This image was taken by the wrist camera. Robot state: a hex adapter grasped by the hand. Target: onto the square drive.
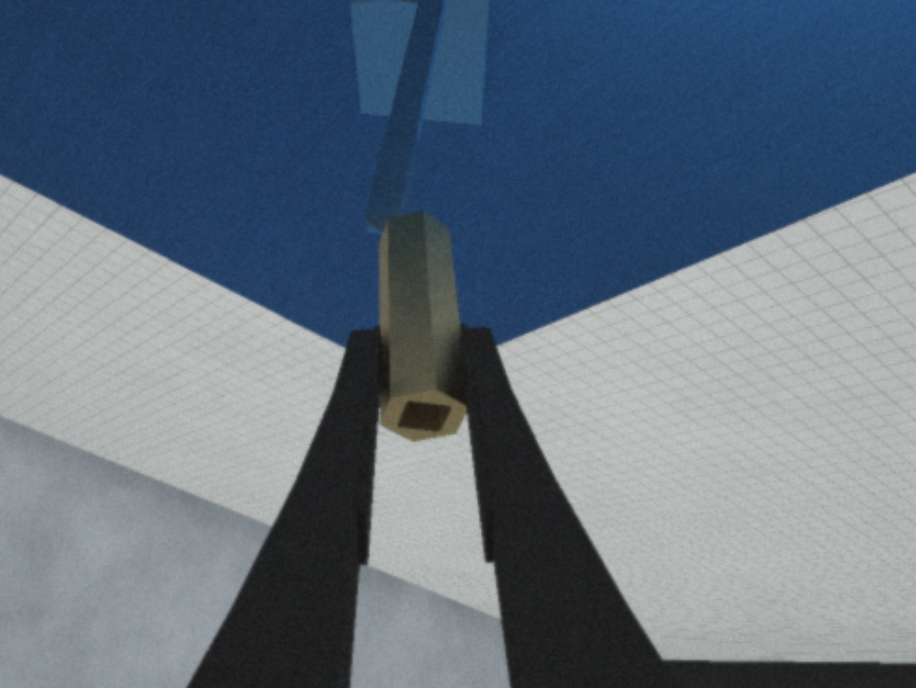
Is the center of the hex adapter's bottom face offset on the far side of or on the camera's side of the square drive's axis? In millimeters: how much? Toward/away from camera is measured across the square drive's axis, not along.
Camera's side, 0.9 mm
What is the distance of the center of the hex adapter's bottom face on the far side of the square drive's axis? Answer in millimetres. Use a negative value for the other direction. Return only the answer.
-0.9
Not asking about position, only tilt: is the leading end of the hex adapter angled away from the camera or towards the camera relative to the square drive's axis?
Away
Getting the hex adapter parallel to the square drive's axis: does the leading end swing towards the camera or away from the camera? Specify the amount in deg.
Towards, 12 degrees
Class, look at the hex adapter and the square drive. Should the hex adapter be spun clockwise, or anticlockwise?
anticlockwise
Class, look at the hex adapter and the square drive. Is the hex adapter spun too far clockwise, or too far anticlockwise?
clockwise
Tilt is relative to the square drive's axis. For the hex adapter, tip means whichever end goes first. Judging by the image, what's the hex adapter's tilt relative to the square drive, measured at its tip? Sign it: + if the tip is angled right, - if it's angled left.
-9°
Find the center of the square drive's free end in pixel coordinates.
(382, 224)
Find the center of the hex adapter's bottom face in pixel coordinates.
(413, 235)
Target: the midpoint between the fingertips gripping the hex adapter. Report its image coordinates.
(420, 343)
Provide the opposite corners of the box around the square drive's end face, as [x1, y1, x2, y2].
[364, 212, 399, 236]
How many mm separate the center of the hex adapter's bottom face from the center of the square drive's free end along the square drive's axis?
1.7 mm
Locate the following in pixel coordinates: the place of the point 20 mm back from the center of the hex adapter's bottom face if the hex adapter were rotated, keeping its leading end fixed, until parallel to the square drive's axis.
(395, 331)
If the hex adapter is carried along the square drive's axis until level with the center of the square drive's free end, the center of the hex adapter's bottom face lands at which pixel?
(415, 228)
